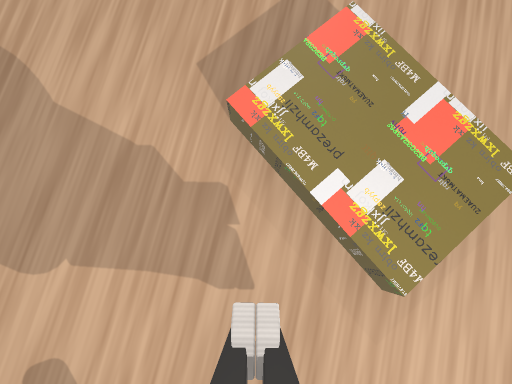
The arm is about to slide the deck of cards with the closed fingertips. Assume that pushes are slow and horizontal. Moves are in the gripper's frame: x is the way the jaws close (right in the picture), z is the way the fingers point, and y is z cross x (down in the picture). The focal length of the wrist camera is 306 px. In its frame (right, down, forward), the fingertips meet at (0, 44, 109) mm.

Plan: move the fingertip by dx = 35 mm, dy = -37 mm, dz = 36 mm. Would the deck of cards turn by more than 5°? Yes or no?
No

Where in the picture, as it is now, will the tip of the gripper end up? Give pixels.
(346, 175)

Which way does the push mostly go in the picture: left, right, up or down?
up

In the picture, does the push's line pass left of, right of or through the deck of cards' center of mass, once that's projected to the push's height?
Through it

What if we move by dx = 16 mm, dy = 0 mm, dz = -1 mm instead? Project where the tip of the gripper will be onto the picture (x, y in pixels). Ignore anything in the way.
(301, 317)

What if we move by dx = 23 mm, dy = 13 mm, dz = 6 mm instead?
(314, 321)
